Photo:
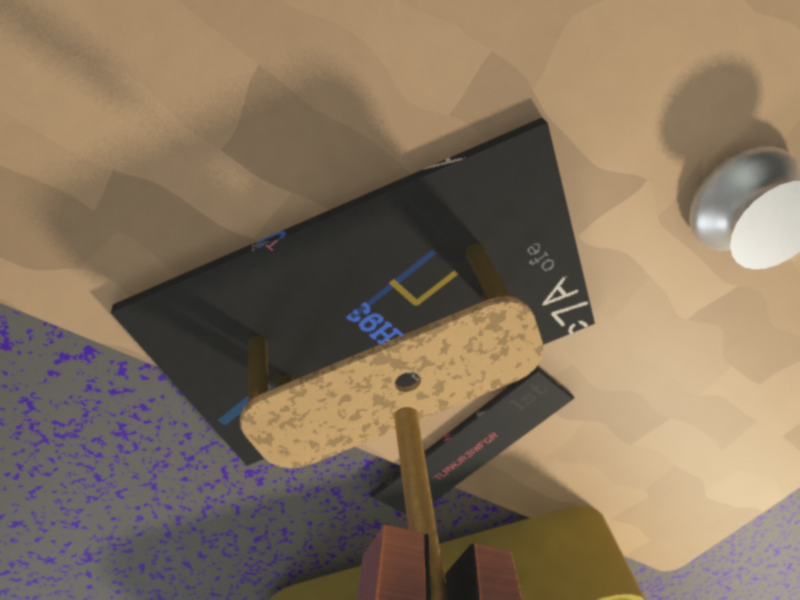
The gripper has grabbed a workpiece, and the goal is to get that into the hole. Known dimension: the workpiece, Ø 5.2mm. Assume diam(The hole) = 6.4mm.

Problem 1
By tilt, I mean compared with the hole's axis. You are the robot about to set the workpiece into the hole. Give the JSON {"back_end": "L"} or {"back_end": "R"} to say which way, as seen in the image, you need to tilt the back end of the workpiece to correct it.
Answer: {"back_end": "R"}

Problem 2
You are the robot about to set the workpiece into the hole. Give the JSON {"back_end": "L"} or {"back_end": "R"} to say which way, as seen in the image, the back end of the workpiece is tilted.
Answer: {"back_end": "L"}

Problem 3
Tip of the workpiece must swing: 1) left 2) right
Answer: 1

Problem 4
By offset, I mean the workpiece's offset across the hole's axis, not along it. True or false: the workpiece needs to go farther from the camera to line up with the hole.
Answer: True

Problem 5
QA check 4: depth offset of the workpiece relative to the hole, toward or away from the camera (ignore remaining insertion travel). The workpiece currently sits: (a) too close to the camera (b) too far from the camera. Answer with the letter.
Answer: a

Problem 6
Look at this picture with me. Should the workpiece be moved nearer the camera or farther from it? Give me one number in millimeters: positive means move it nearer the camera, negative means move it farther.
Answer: -2.5 mm

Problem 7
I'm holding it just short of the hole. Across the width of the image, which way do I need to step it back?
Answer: To the right.

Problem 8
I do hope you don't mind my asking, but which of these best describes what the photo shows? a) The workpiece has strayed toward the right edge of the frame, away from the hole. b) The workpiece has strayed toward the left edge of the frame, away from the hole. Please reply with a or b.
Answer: b

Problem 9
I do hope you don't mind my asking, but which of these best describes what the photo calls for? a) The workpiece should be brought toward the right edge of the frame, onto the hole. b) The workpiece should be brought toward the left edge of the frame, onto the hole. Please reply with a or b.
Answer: a

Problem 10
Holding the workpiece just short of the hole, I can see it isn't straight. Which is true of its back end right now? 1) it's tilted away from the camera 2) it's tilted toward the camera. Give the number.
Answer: 1
